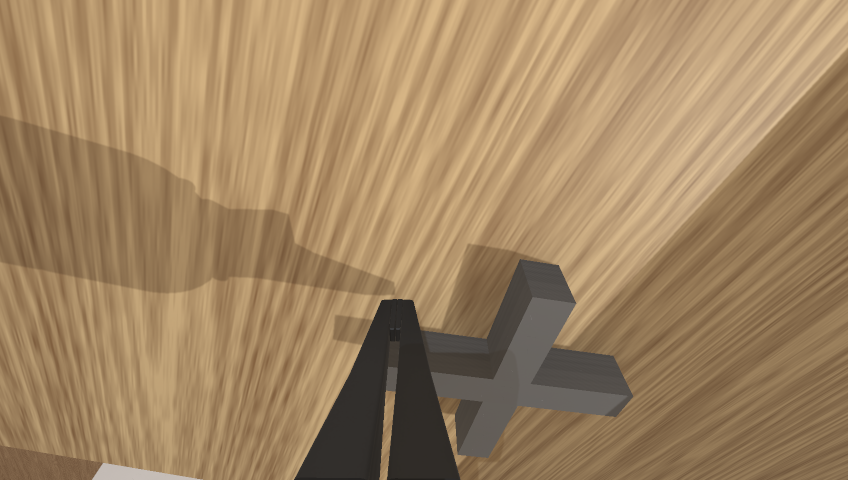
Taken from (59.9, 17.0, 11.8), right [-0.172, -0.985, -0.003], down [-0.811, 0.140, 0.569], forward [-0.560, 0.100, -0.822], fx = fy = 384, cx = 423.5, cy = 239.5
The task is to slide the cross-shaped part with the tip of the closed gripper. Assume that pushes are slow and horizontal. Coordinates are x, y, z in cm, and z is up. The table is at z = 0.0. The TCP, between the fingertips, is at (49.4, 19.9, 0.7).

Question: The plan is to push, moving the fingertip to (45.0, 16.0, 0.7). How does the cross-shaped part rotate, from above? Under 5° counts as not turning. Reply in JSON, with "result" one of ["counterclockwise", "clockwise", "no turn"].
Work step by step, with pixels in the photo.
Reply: The push goes from (397, 304) to (503, 363).
In the photo, it goes mostly right.
The center of mass is at (501, 371). Projected to the push's height, it's at (500, 364).
The push's line passes through the center of mass.
Pushing right, through the center of mass, slides it with almost no turn.
Answer: {"result": "no turn"}

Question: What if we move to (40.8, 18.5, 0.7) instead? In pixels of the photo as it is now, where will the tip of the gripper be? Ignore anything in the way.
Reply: (458, 419)

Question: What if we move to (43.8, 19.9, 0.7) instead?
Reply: (422, 388)
